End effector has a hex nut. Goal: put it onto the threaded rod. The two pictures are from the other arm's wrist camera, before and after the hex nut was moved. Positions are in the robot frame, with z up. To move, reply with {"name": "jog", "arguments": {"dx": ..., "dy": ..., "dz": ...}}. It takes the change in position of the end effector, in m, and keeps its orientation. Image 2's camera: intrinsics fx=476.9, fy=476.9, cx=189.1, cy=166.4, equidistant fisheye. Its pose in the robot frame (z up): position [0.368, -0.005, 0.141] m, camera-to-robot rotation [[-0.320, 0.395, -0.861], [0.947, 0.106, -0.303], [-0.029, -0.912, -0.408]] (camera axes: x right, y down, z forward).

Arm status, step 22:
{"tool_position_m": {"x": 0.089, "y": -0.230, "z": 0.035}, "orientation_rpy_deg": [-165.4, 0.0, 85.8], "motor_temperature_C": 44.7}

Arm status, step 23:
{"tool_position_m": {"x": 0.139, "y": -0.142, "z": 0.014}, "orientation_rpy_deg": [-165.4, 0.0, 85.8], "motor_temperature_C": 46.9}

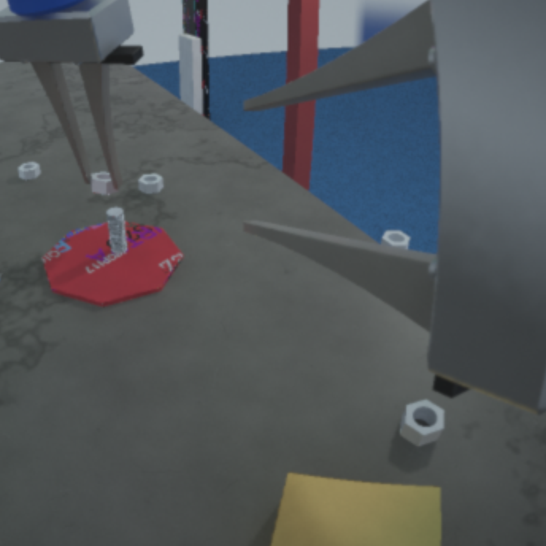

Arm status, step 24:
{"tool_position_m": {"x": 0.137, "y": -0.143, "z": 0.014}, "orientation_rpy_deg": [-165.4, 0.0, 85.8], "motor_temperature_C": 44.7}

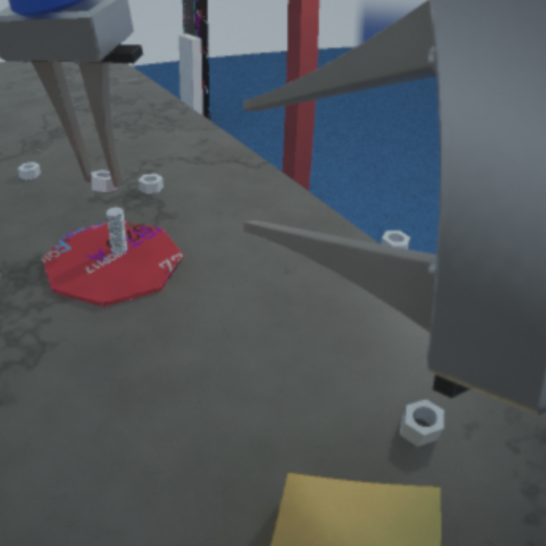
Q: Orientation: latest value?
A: [-165.4, 0.0, 85.8]

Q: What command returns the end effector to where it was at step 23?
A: {"name": "jog", "arguments": {"dx": 0.002, "dy": 0.001, "dz": 0.000}}
